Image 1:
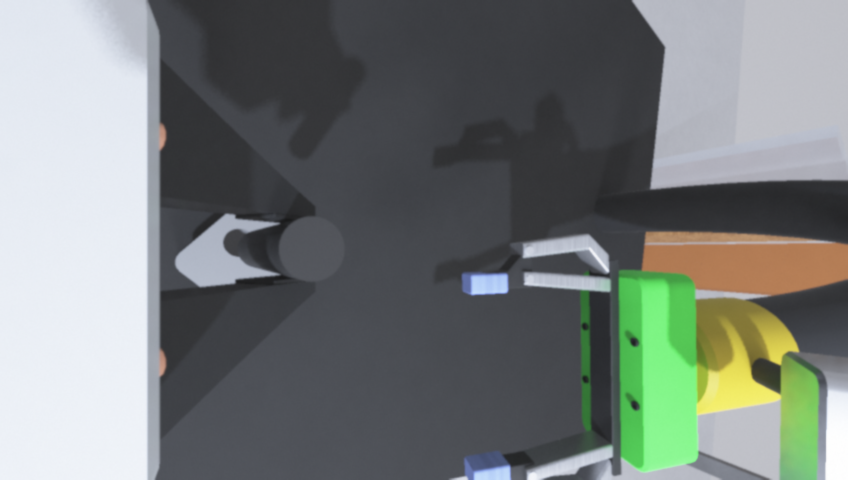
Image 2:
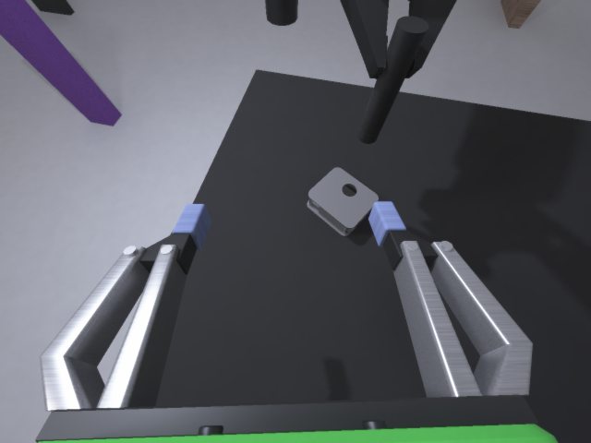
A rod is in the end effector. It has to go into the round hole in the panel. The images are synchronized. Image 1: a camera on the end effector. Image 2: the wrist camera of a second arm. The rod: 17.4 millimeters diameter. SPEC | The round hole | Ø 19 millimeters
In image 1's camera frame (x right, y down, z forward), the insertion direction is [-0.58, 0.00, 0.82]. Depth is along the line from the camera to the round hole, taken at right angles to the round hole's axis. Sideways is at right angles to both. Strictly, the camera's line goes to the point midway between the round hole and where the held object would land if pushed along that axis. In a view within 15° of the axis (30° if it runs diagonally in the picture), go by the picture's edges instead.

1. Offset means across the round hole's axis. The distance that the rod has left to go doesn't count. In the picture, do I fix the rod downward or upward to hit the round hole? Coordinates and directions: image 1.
Fix it upward in the picture.

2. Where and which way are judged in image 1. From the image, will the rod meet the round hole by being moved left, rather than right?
No

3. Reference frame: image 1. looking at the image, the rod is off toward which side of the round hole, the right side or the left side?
the left side
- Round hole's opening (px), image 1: (239, 242)
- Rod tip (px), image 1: (258, 249)
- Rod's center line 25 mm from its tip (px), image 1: (269, 249)
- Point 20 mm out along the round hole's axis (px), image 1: (243, 242)
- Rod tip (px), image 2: (367, 136)
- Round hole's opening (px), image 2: (349, 190)
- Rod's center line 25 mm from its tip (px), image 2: (377, 112)
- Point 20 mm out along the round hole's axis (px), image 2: (353, 180)
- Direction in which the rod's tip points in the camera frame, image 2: [-0.01, 0.40, 0.91]
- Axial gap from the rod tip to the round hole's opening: 85.6 mm
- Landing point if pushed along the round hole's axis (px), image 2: (346, 188)
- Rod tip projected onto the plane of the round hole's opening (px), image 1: (235, 249)
